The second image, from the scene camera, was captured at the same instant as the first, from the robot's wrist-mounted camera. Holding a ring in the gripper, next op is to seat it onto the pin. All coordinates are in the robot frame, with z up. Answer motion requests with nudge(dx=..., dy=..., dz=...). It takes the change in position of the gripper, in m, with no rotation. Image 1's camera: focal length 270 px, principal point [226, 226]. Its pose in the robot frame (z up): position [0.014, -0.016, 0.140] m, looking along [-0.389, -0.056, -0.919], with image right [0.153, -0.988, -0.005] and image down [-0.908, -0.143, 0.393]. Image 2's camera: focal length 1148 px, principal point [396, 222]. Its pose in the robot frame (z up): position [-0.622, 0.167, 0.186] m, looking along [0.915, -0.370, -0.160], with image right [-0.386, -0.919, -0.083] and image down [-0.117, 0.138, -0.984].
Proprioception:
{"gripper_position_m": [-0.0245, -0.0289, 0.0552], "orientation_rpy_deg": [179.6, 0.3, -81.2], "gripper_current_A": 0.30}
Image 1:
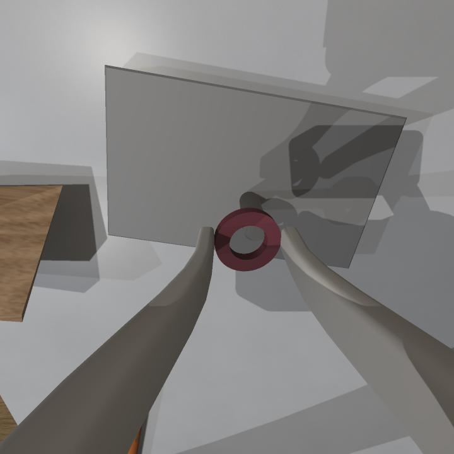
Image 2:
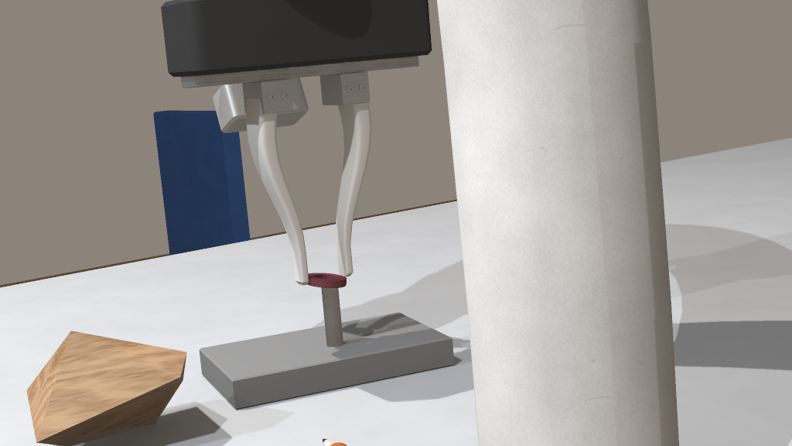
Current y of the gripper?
-0.0289
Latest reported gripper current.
0.30 A
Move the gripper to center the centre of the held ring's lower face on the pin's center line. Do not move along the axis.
nudge(dx=0.0026, dy=-0.0033, dz=0.0000)
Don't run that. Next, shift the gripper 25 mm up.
nudge(dx=0.0000, dy=0.0000, dz=0.0250)
